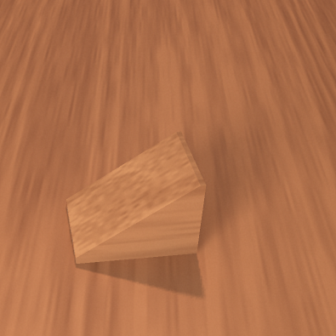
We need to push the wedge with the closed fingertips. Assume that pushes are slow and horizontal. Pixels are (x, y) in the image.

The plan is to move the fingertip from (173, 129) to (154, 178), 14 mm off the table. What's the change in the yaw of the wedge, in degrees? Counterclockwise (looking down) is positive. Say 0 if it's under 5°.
0
